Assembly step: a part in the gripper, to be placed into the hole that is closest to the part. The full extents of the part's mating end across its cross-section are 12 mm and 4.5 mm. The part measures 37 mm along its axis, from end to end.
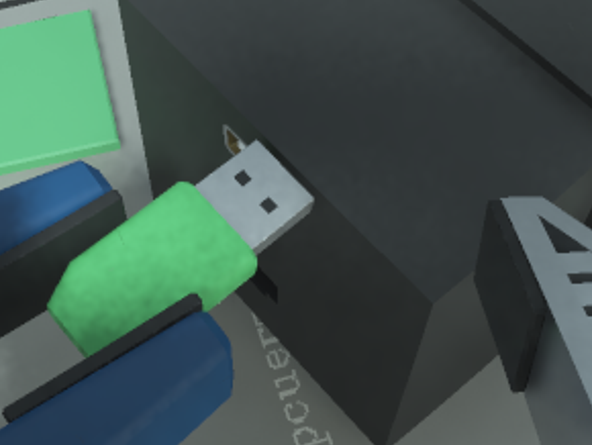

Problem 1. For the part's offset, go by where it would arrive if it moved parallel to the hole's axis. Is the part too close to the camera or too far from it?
Too close
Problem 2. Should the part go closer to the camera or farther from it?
Farther
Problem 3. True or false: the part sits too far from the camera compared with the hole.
False
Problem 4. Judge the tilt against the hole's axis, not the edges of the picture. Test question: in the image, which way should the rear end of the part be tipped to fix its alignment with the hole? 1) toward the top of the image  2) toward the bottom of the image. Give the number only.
1
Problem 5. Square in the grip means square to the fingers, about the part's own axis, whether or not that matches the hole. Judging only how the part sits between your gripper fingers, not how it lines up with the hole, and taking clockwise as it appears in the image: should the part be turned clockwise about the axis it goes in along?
No
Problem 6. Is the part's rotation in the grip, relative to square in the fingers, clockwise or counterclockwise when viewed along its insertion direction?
Clockwise
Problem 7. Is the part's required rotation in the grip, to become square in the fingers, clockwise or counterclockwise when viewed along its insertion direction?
Counterclockwise
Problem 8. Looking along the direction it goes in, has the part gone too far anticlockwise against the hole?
No
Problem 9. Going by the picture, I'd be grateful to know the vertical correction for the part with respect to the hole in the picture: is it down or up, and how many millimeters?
Up, 3.9 mm
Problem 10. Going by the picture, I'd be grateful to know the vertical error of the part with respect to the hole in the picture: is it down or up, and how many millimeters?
Down, 3.9 mm
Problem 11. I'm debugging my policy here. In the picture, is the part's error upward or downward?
Downward
